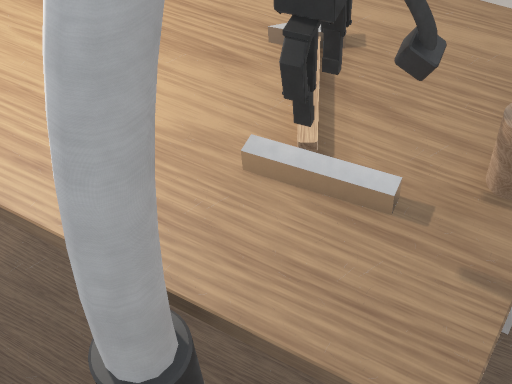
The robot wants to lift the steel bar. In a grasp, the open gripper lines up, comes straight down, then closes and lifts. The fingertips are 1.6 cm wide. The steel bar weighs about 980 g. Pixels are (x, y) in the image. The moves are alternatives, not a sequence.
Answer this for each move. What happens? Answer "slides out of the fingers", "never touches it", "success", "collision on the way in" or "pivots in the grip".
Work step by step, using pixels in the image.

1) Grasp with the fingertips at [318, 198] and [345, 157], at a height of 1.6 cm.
Way in: clear.
The fingers overlap it by 1.4 cm from their tips.
Width at the pads: 2.6 cm
Once gripped, the pads press on it about 5° from head-on.
Weight: about 980 g
Center of mass: [319, 173], 1.5 cm horizontally from the middle of where it's gripped
The pads can hold that.
Answer: success

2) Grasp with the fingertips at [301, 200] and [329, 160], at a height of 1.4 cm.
Way in: clear.
The fingers overlap it by 1.6 cm from their tips.
Width at the pads: 2.6 cm
Once gripped, the pads press on it head-on.
Weight: about 980 g
Center of mass: [319, 173], 0.1 cm horizontally from the middle of where it's gripped
The pads can hold that.
Answer: success

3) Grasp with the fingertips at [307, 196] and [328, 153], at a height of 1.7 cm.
Way in: clear.
The fingers overlap it by 1.3 cm from their tips.
Width at the pads: 2.5 cm
Once gripped, the pads press on it head-on.
Weight: about 980 g
Center of mass: [319, 173], 0.1 cm horizontally from the middle of where it's gripped
The pads can hold that.
Answer: success

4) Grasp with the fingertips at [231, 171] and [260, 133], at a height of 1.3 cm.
Way in: clear.
The fingers overlap it by 1.6 cm from their tips.
Width at the pads: 2.6 cm
Once gripped, the pads press on it head-on.
Weight: about 980 g
Center of mass: [319, 173], 8.1 cm horizontally from the middle of where it's gripped
That's more twist than the pads can resist.
Answer: pivots in the grip

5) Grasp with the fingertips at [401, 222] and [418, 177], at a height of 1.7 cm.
Way in: clear.
Between the pads: nothing. They close 0.5 cm to the side of it.
Answer: never touches it

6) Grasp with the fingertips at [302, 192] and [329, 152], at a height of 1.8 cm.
Way in: clear.
The fingers overlap it by 1.2 cm from their tips.
Width at the pads: 2.6 cm
Once gripped, the pads press on it about 5° from head-on.
Weight: about 980 g
Center of mass: [319, 173], 0.2 cm horizontally from the middle of where it's gripped
The pads can hold that.
Answer: success
